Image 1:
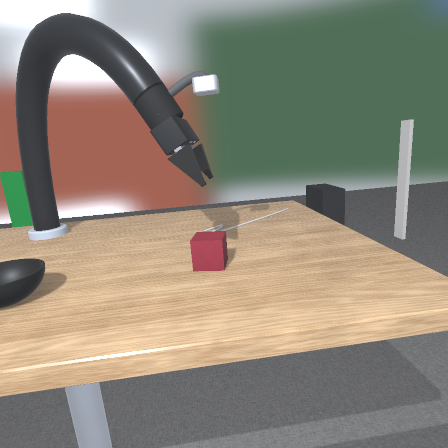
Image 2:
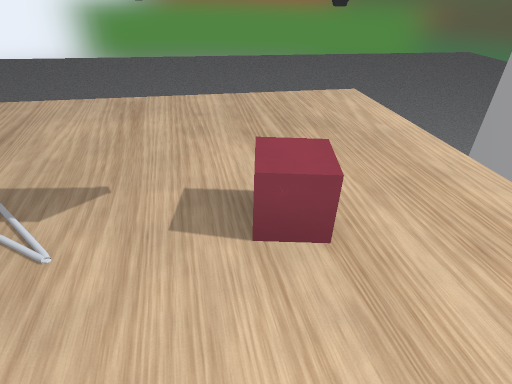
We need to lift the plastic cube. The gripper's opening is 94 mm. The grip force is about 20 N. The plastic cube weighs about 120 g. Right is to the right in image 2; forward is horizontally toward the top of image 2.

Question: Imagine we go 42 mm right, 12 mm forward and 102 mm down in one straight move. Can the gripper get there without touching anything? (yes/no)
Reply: yes
